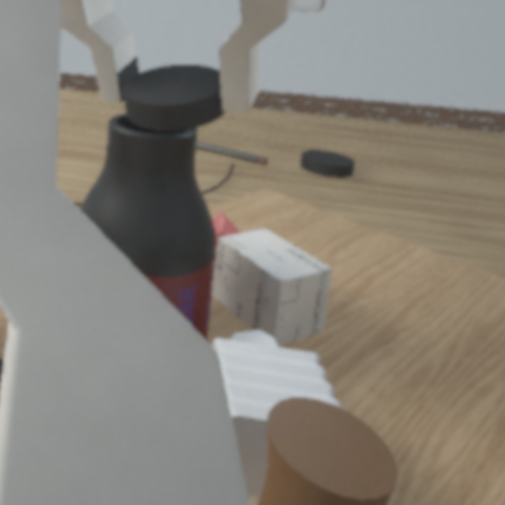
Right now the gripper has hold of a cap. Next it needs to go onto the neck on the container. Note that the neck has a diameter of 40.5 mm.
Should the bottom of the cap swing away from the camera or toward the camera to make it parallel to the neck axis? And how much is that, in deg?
toward, 13°

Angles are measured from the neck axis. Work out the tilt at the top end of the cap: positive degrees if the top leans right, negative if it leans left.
-10°

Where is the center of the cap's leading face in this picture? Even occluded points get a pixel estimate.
[176, 107]

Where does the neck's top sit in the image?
[152, 123]

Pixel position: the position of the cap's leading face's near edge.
[177, 131]

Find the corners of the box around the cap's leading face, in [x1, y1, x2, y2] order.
[126, 87, 228, 131]

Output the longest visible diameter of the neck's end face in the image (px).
87 px

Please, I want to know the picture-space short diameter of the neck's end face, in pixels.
22 px

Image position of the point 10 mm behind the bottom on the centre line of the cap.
[173, 87]

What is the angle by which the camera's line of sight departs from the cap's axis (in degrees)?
64°

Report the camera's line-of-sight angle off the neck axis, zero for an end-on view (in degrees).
75°

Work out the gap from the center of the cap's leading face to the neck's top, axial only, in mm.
8 mm

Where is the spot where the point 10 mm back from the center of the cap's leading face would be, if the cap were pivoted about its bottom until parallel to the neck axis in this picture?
[177, 86]

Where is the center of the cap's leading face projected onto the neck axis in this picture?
[153, 106]

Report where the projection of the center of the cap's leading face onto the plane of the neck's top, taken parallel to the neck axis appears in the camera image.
[174, 124]
